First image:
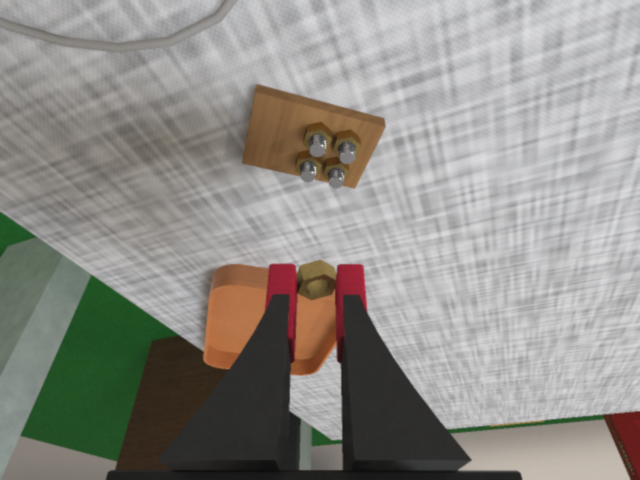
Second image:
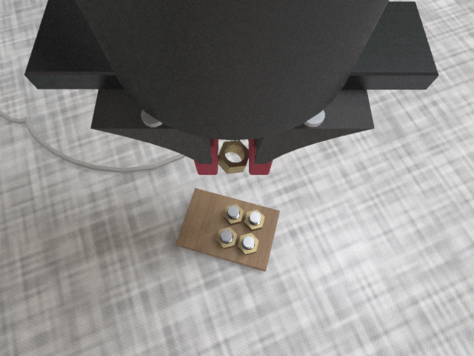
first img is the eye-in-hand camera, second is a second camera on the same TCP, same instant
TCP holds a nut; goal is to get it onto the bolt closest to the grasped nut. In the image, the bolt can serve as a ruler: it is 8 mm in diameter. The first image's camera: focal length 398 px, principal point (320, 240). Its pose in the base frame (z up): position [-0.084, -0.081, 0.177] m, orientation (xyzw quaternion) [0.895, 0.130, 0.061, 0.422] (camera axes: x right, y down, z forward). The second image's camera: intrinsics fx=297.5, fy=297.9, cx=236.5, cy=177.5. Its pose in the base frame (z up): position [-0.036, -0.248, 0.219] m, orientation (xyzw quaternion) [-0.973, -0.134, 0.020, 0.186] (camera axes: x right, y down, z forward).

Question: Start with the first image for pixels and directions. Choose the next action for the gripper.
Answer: Swing the nut's rear end 11° left and 3° to the far side, pivoting on its leading end. Shift the nut 0.8 mm right and 3.6 mm to the far side. Then slide it straight on.
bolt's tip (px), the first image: (317, 150)
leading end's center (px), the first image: (314, 272)
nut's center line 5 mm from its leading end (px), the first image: (317, 283)
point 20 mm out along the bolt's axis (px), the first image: (317, 178)
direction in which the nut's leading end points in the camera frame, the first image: [-0.20, -0.72, 0.67]
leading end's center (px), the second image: (231, 160)
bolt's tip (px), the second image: (233, 211)
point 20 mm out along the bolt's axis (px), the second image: (233, 202)
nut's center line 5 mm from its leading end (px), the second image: (234, 155)
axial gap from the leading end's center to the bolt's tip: 73.4 mm
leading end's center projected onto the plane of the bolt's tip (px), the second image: (232, 205)
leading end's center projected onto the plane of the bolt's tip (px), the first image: (315, 144)
